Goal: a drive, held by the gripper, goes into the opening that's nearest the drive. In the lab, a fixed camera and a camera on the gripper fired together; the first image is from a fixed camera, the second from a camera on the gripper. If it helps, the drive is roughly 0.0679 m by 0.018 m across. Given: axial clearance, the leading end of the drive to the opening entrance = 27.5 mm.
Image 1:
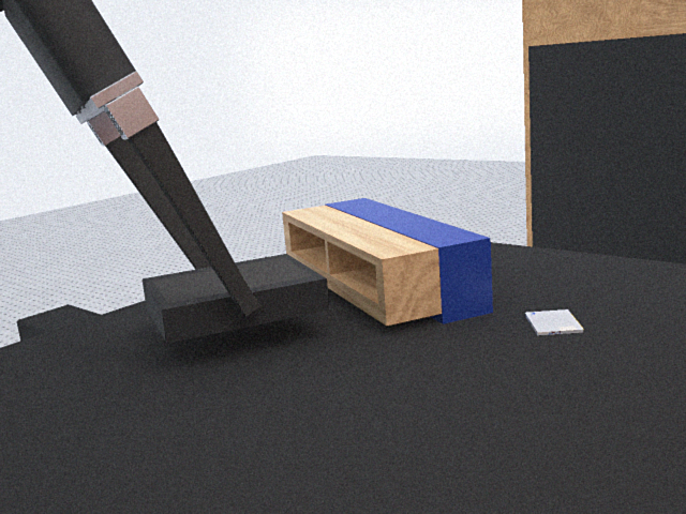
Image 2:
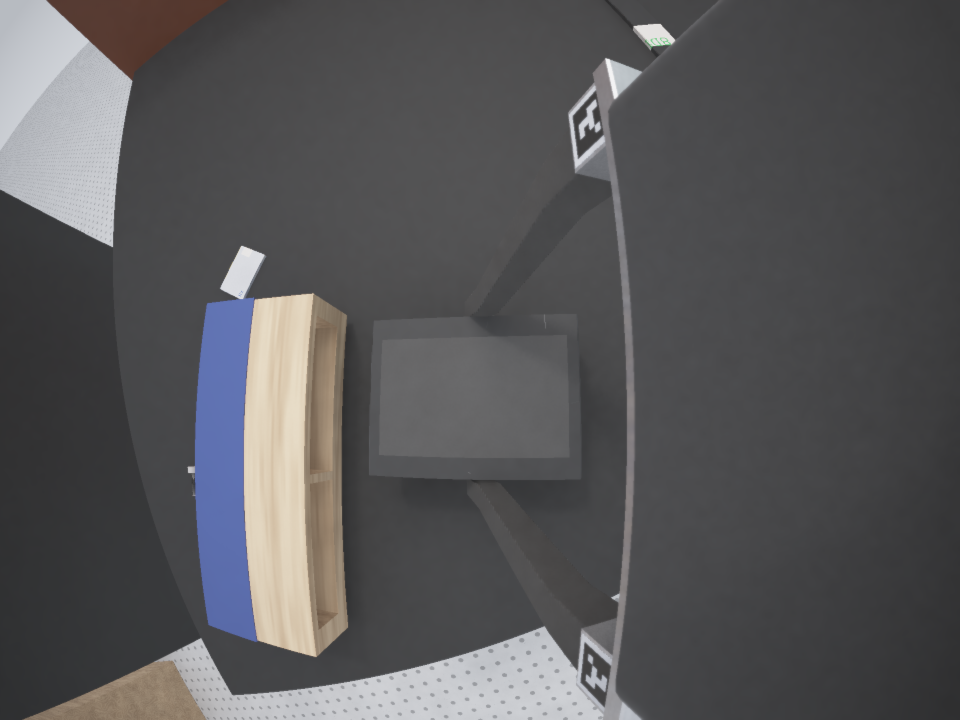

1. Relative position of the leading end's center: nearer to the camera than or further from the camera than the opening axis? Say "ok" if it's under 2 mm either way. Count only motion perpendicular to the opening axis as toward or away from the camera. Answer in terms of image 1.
ok

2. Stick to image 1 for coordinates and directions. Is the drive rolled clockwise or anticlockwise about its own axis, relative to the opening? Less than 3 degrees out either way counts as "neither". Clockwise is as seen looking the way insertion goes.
neither

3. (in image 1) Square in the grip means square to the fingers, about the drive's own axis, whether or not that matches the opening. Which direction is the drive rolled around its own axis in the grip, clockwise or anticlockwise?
clockwise

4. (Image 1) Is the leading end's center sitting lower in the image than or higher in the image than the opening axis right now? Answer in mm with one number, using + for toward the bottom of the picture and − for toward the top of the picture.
0

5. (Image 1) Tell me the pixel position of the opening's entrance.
(350, 270)

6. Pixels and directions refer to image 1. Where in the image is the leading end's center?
(307, 279)

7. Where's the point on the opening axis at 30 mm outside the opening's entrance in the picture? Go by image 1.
(303, 279)

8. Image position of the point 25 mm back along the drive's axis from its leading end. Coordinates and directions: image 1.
(266, 287)

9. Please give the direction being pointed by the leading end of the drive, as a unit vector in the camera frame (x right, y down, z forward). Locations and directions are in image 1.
[0.92, -0.17, 0.35]

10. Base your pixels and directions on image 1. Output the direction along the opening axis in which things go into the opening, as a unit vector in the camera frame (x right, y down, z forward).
[0.92, -0.17, 0.36]

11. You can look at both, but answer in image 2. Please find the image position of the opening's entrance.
(323, 396)

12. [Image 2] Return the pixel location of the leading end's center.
(376, 398)

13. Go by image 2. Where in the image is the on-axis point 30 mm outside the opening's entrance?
(381, 396)

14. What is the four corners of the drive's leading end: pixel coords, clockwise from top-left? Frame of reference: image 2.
(373, 322), (386, 330), (382, 470), (368, 473)

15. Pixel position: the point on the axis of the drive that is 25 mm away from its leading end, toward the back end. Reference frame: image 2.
(430, 398)

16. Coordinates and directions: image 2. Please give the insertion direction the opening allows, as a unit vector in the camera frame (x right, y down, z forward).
[-0.99, 0.02, 0.12]

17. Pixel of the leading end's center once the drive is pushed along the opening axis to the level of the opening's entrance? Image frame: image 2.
(323, 398)

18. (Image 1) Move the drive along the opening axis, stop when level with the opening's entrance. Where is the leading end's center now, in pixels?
(350, 271)

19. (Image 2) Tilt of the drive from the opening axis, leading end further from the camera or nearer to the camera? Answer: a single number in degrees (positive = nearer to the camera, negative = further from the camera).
0

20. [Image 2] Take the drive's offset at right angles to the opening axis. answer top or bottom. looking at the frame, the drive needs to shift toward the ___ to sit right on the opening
top
